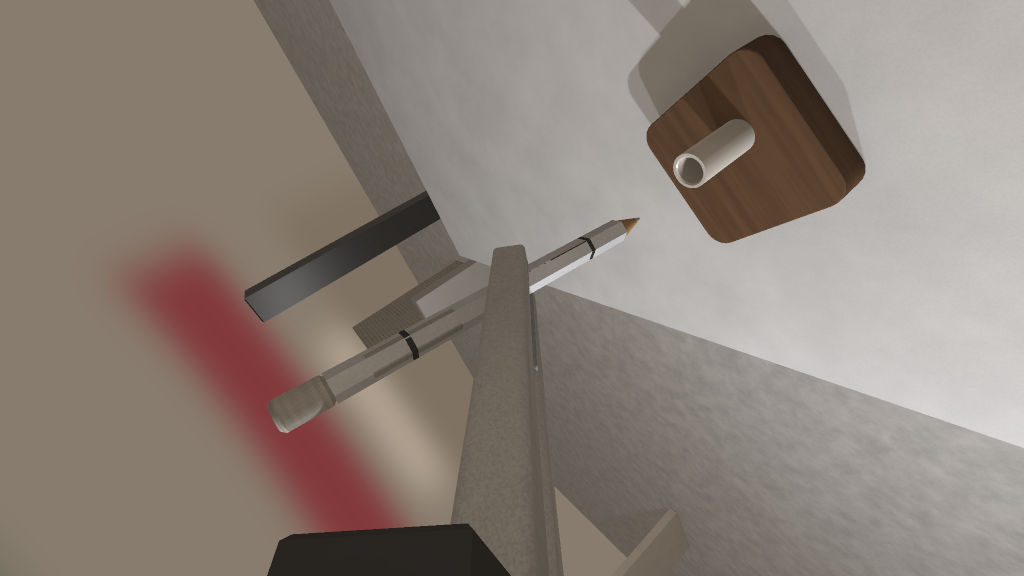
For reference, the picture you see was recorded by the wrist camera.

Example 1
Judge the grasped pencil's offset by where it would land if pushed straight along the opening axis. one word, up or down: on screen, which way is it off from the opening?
down
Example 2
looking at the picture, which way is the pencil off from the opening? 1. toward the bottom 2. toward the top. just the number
1
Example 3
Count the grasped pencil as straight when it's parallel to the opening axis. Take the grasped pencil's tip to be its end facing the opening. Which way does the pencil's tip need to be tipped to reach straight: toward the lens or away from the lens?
Toward the lens, by 7°.
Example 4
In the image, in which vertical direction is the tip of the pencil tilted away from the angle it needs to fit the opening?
Down
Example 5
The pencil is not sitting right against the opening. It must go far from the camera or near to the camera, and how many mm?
Far from the camera, by 3.1 mm.
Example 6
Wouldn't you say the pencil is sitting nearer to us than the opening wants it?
Yes
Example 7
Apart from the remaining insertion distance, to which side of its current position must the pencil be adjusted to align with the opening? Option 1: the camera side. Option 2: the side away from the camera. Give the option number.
2
